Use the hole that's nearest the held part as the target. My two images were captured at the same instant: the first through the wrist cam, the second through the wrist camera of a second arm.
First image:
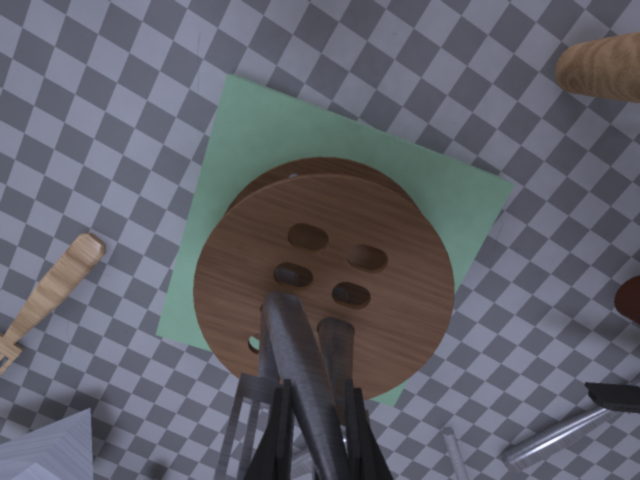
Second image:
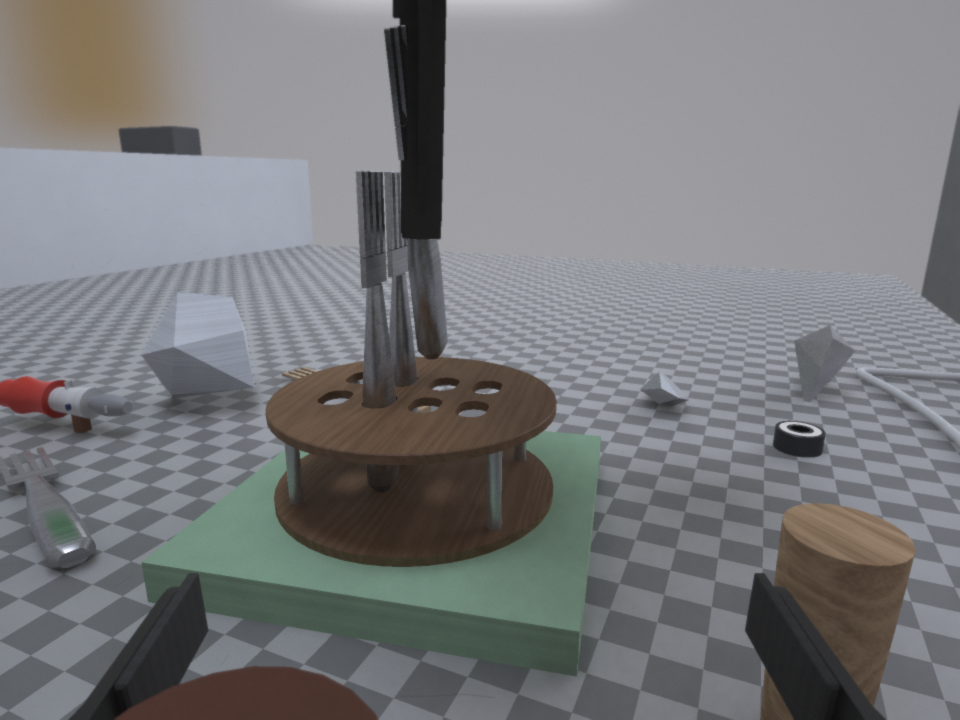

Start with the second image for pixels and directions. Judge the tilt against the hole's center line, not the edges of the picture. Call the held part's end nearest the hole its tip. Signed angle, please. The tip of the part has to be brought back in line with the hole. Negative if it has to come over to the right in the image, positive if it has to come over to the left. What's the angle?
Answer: 4°
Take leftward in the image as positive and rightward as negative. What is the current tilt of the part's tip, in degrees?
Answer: -4°
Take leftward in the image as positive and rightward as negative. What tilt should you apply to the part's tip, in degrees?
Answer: 4°
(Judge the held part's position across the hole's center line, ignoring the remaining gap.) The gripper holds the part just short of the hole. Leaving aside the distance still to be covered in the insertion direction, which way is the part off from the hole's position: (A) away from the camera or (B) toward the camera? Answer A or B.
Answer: A
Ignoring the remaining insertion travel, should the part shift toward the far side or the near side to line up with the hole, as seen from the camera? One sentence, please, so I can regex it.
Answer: It should shift toward the near side.
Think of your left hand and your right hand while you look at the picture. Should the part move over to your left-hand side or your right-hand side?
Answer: It should move over to the right-hand side.
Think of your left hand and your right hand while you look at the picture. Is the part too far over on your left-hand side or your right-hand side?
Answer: It's too far over on the left-hand side.
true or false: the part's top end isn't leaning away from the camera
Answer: true
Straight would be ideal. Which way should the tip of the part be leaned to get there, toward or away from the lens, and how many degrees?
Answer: Toward the lens, 15°
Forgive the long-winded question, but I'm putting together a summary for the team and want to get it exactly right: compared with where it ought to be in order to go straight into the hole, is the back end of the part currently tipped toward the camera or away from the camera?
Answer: Toward
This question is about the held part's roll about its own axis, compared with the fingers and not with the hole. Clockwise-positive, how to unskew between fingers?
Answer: -28°
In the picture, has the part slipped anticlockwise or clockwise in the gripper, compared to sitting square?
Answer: clockwise
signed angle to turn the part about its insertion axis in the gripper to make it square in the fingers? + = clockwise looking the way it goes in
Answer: -28°
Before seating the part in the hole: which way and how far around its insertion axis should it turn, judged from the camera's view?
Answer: counterclockwise 7°
